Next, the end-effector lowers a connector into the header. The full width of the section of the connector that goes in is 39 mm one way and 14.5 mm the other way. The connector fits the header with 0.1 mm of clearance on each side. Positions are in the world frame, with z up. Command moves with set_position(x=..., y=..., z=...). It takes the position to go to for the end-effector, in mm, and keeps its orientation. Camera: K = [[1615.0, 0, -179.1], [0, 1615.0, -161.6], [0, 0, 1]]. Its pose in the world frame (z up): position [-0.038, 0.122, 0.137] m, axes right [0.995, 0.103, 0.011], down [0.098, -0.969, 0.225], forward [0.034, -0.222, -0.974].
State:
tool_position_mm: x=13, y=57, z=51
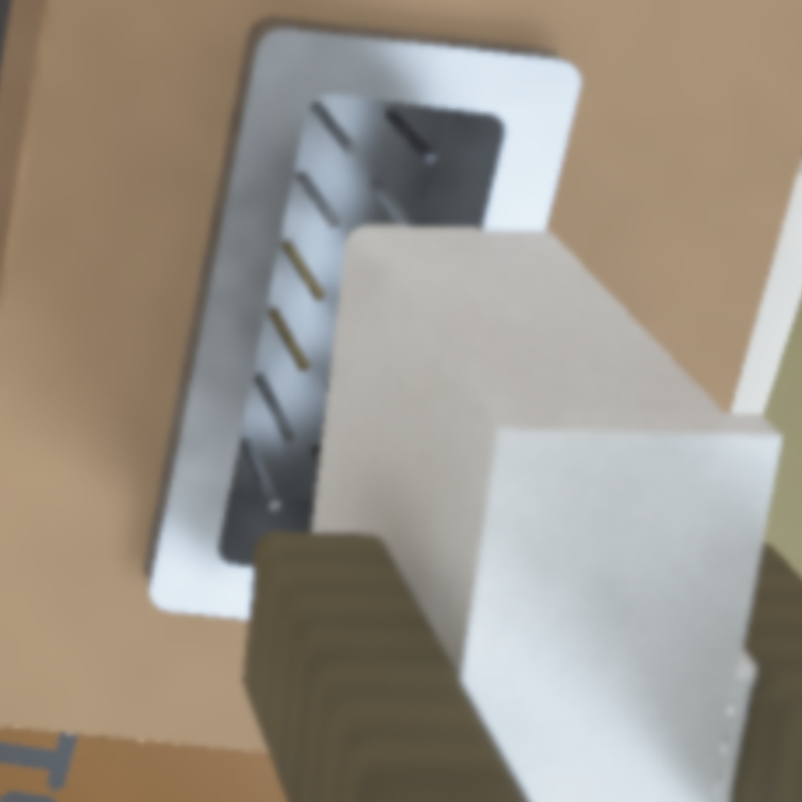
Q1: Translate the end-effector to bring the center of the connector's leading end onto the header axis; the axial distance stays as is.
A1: set_position(x=11, y=62, z=51)
